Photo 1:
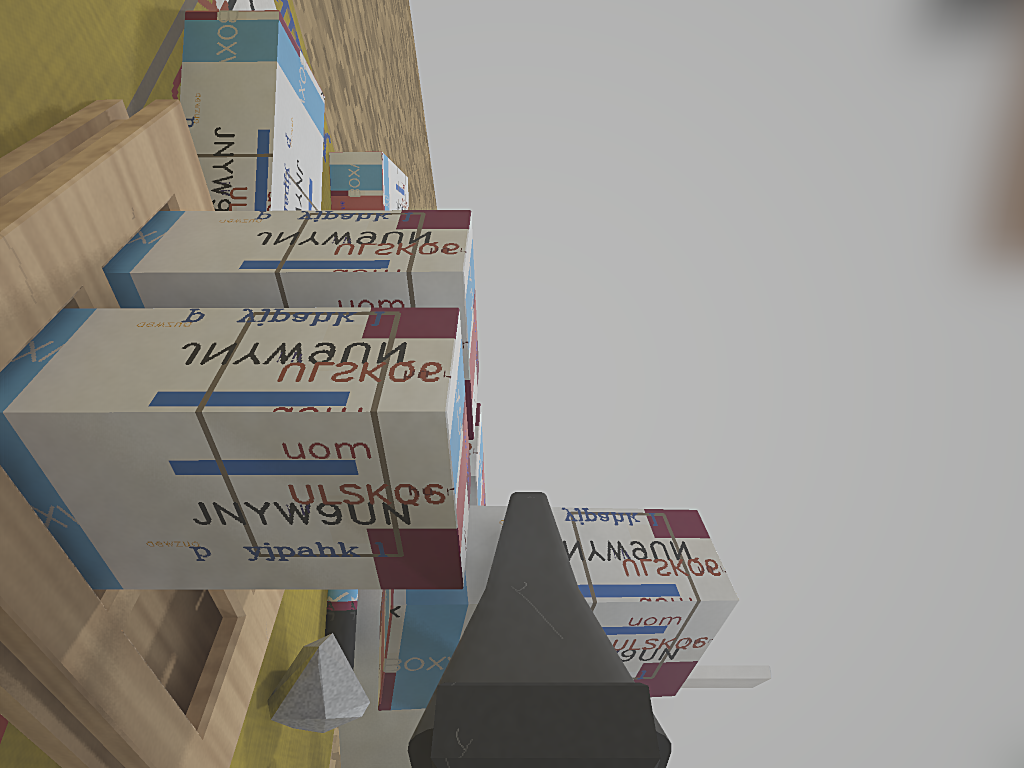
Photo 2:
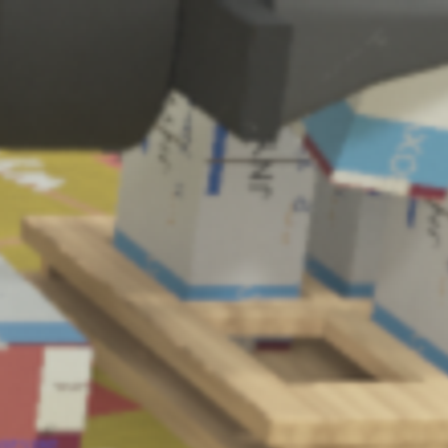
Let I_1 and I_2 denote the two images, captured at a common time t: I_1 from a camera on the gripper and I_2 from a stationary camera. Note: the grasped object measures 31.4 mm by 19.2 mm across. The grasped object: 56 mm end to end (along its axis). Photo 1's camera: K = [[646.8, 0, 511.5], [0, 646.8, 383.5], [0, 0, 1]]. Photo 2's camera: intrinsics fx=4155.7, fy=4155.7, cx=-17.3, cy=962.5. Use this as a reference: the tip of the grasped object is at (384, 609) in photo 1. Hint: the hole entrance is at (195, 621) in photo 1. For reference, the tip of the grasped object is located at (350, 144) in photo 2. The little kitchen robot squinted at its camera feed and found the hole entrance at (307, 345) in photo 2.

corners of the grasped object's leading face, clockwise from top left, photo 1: (391, 503), (390, 605), (377, 710), (380, 612)
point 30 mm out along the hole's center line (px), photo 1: (374, 621)
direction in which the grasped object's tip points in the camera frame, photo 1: [-0.97, -0.06, -0.22]
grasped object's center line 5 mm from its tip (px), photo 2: (361, 113)
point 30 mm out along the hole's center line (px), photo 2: (334, 152)
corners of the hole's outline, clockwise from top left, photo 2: (201, 312), (324, 310), (417, 379), (289, 381)
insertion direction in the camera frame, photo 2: [-0.10, 0.90, 0.43]
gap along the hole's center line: 3.13 cm
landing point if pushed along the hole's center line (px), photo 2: (321, 345)
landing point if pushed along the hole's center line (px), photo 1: (200, 609)
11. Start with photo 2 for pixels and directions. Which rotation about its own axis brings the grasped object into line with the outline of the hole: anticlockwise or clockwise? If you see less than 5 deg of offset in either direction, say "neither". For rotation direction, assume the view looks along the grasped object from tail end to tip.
neither
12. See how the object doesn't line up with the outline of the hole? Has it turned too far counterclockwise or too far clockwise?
clockwise
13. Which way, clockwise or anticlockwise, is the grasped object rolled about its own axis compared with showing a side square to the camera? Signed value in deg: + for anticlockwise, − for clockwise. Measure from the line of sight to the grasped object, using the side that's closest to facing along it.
29
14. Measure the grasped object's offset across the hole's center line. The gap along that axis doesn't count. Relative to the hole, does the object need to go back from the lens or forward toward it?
Forward toward the lens, 1.0 mm.
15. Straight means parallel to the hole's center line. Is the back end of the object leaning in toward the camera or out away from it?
toward
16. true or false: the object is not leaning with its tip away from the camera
false
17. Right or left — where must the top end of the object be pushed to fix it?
It must be pushed to the left.
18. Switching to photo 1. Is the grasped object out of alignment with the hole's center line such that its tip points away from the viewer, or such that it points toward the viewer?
toward
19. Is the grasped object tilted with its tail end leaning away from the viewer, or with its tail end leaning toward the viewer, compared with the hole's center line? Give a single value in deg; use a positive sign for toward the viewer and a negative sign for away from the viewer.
-14
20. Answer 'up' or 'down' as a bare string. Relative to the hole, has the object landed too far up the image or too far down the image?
up
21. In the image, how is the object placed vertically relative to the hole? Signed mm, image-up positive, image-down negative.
+2.0 mm
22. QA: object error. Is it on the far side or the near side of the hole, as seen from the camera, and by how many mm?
Far side, 1.2 mm
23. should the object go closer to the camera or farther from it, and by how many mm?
closer to the camera, 1.2 mm
